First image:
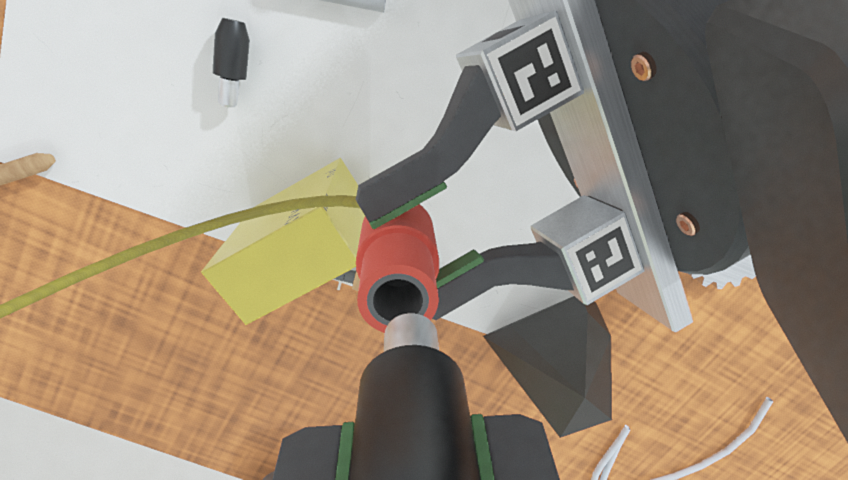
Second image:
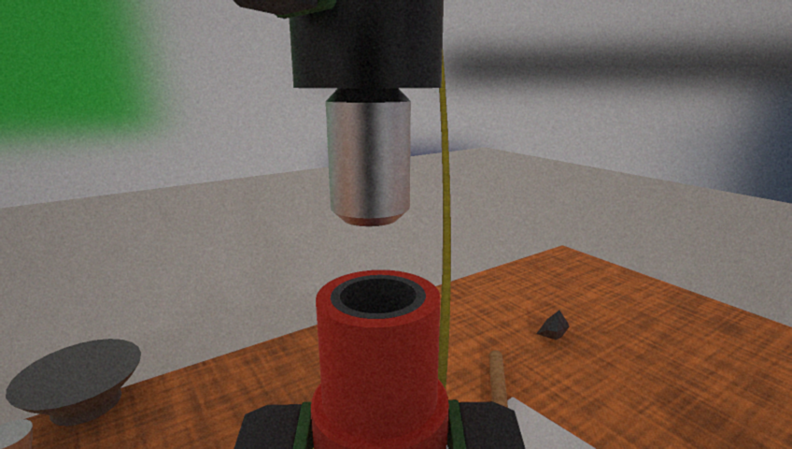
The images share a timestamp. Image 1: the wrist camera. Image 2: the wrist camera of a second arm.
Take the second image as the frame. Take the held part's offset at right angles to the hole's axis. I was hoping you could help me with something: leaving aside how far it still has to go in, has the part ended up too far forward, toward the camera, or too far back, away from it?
forward
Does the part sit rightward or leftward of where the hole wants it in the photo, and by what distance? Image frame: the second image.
Leftward, 0.7 mm
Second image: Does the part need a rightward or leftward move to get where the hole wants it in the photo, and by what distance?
Rightward, 0.7 mm
